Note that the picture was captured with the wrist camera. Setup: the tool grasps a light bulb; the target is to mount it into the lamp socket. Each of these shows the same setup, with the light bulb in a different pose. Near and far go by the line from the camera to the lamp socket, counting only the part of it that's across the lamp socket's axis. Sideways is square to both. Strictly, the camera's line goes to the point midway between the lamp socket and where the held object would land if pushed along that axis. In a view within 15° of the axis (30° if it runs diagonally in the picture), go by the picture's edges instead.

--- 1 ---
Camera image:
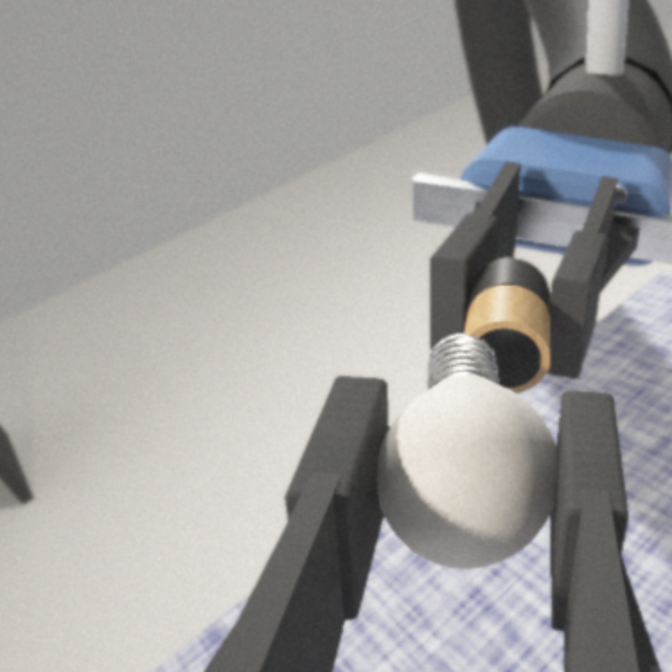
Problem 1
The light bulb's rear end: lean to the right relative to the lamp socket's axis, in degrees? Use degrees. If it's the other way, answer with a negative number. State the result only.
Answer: +8
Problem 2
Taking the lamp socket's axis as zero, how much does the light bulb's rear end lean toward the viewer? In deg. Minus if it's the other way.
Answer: 0
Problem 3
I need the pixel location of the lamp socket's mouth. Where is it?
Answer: (505, 359)

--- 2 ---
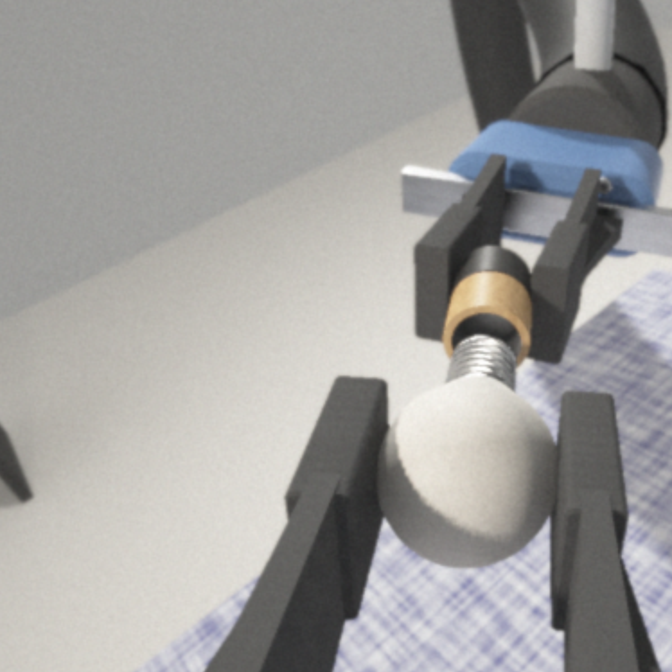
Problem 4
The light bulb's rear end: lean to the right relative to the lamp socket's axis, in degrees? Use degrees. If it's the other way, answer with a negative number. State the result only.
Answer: 0
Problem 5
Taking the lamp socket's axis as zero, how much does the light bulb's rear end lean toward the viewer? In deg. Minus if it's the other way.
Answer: 0
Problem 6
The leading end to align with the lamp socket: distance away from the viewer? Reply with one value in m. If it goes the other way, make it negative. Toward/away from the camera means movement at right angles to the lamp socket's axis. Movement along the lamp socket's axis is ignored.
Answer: 0.0000
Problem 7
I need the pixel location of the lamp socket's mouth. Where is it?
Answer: (486, 342)

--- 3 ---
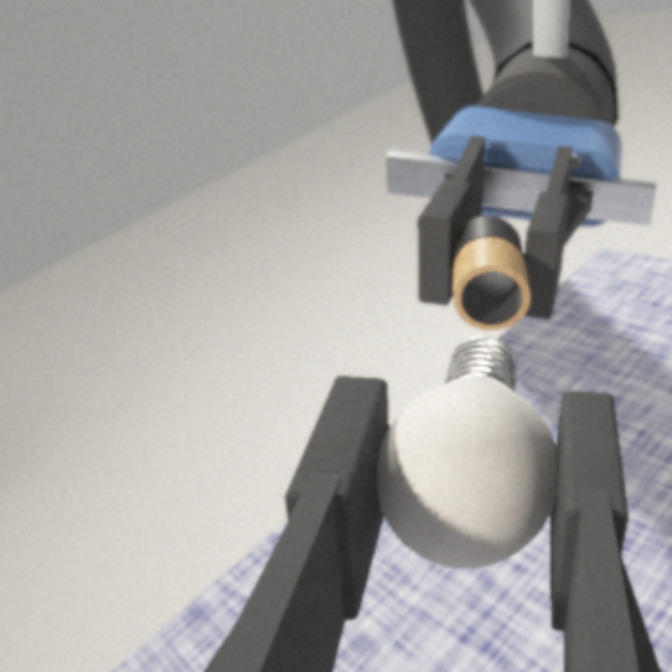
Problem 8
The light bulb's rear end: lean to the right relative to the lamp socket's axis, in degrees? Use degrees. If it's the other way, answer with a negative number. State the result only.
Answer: -6
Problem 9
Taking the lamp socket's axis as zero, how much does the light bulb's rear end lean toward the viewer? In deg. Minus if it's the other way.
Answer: +1
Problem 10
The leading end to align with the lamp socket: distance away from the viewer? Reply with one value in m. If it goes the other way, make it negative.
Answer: +0.0026
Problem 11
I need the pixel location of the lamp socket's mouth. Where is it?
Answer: (491, 298)

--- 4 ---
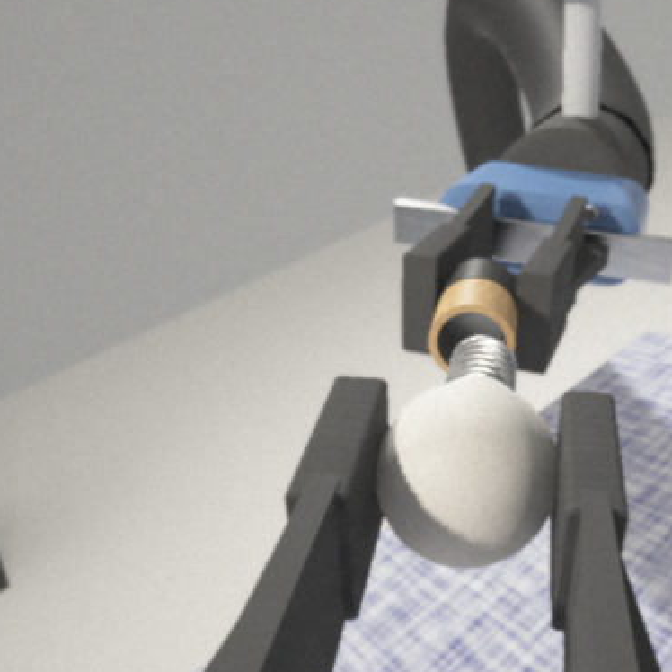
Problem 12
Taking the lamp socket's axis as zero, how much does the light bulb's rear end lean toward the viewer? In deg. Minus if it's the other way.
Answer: -7
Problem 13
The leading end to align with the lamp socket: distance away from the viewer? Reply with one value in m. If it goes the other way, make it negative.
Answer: +0.0007
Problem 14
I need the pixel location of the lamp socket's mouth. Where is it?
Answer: (471, 343)

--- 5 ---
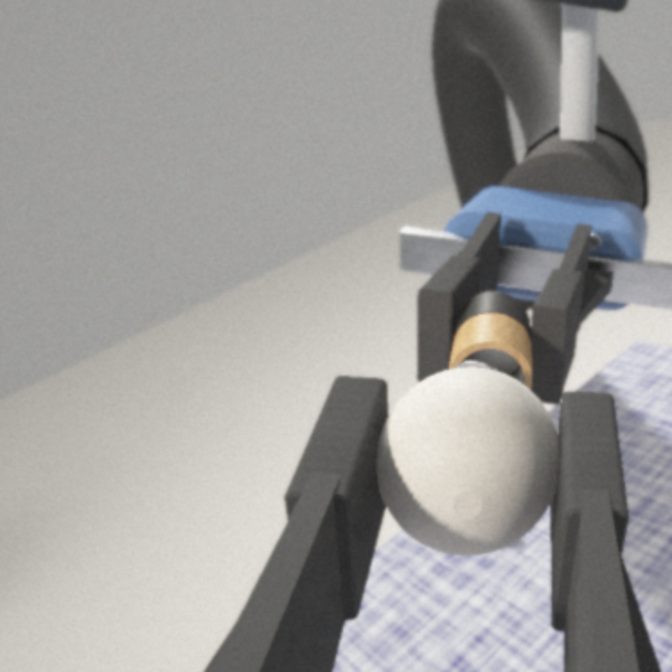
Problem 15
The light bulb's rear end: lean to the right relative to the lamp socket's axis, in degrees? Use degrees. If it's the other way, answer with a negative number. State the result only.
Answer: +1
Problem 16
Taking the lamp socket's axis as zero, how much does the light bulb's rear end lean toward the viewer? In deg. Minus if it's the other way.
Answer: +10
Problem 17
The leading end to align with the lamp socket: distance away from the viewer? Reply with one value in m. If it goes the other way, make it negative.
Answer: +0.0019
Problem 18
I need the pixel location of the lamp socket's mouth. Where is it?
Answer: (490, 379)

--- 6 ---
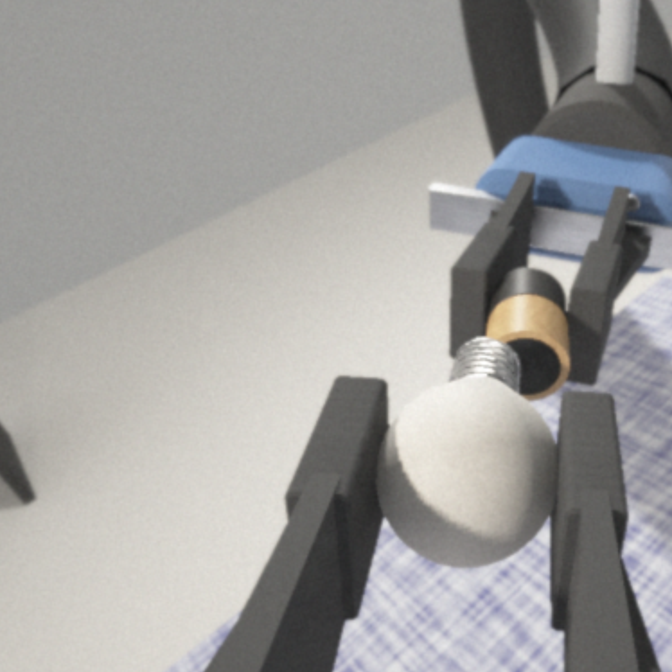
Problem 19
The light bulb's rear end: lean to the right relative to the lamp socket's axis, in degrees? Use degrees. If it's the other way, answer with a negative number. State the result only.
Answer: -1
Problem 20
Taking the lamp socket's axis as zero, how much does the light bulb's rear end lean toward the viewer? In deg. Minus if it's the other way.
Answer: +1
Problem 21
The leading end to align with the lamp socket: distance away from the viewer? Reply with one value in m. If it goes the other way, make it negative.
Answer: +0.0033
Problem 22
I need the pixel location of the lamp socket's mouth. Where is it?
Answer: (526, 367)

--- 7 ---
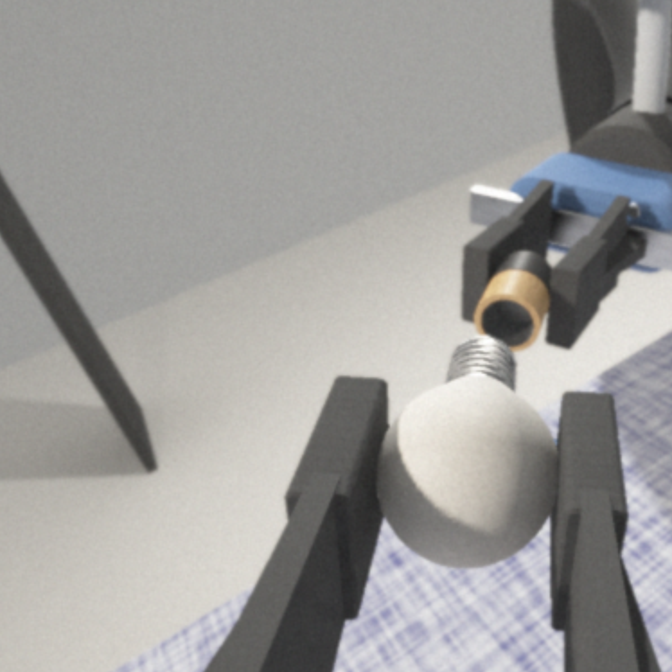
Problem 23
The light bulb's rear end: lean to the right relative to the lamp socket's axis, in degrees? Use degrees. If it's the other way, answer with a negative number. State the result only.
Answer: +9
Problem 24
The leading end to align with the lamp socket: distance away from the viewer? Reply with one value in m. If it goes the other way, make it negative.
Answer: +0.0186
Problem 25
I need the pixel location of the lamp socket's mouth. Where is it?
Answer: (507, 323)

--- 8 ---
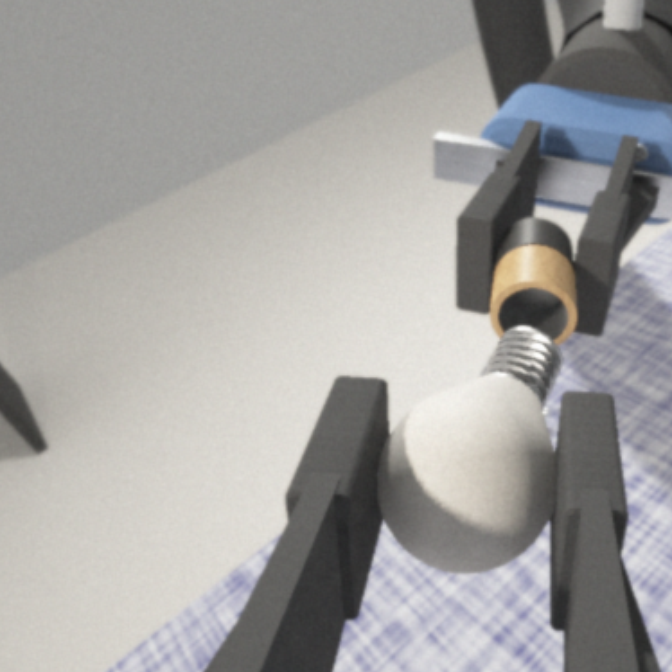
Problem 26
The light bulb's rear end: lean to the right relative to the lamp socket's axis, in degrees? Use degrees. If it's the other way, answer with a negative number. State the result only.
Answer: -18
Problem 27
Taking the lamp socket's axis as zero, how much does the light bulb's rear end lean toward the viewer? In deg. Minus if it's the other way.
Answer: -8
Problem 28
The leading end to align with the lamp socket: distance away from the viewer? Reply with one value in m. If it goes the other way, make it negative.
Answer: 0.0000
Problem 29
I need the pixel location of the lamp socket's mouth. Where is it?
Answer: (533, 317)
